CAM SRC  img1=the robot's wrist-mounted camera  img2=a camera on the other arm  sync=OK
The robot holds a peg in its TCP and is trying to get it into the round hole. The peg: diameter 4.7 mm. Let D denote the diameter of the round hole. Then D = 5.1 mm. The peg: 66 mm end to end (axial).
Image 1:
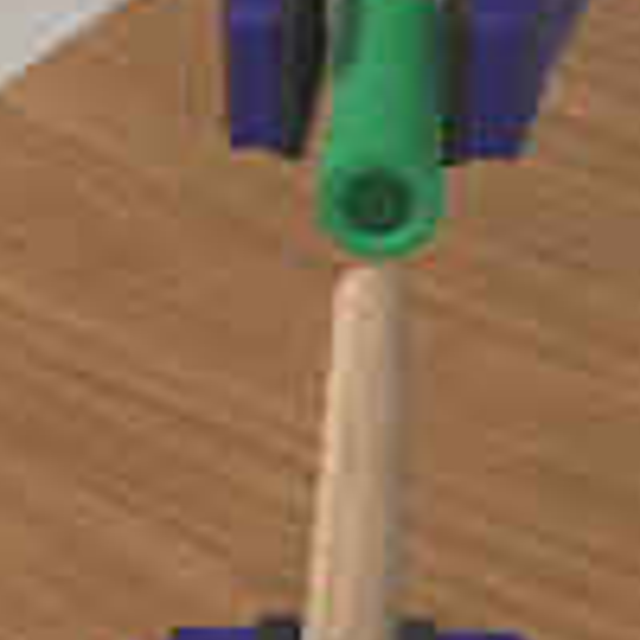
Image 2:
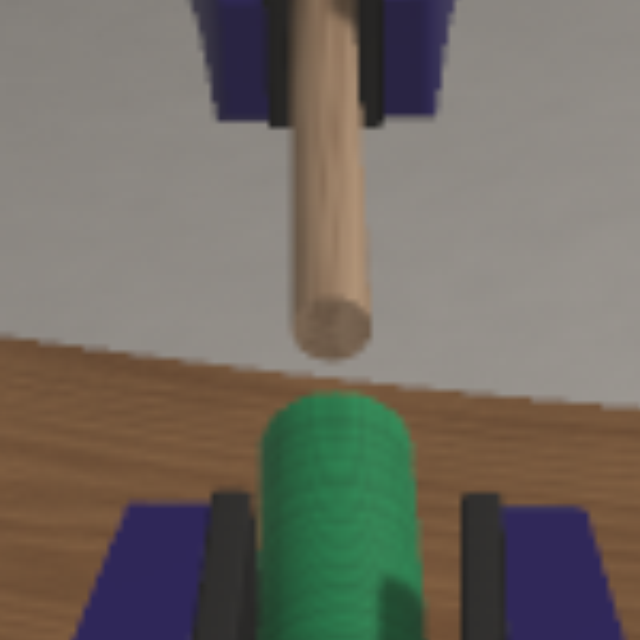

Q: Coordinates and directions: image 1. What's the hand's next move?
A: It's lined up and straight, so guide it straight in.
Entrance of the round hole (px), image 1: (377, 207)
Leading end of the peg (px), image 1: (372, 299)
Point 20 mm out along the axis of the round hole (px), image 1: (368, 368)
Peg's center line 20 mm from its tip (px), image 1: (361, 484)
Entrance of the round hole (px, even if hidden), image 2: (335, 452)
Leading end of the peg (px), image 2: (331, 329)
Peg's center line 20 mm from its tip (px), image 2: (327, 157)
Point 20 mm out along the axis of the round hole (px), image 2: (329, 255)
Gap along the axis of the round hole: 12 mm
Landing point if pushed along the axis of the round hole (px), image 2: (335, 452)
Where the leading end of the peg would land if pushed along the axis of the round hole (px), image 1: (377, 207)
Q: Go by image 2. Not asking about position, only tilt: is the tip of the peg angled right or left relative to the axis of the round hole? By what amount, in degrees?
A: 0.0°
